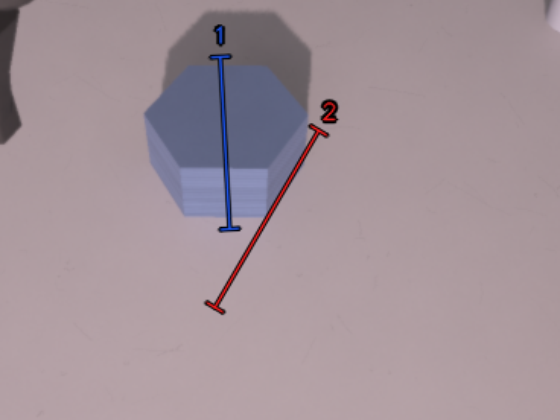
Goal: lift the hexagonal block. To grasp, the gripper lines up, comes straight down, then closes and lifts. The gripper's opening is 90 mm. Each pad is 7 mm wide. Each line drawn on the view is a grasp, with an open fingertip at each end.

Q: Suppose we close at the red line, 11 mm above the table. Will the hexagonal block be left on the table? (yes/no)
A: yes
